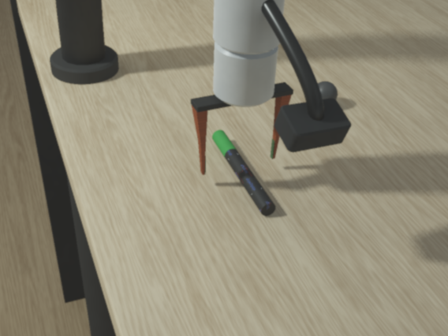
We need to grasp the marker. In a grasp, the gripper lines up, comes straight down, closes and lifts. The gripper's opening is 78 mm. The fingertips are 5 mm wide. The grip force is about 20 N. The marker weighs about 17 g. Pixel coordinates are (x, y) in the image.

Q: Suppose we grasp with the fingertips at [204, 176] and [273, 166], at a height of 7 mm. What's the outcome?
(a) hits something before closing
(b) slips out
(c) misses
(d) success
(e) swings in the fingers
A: d
